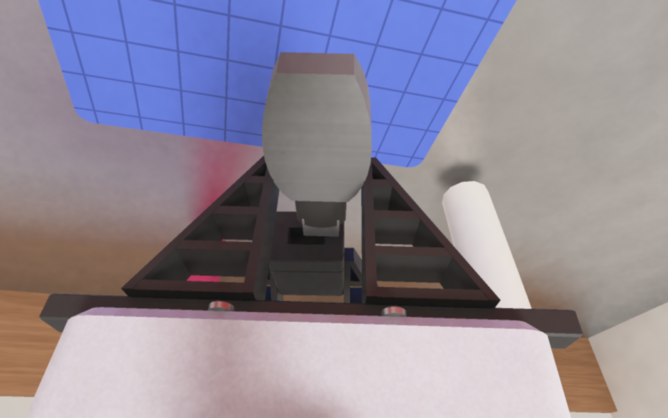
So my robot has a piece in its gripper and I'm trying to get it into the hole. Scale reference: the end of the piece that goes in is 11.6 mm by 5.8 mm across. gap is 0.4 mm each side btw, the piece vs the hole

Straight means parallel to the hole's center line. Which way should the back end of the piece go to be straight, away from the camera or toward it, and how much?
Toward the camera, 4 degrees.
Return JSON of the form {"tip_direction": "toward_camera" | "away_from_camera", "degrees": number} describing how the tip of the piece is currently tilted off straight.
{"tip_direction": "toward_camera", "degrees": 4}
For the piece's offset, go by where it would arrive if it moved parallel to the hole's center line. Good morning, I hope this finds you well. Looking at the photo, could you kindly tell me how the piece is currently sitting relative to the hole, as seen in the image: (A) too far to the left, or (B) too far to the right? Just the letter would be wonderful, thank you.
B
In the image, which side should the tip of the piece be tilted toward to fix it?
Right
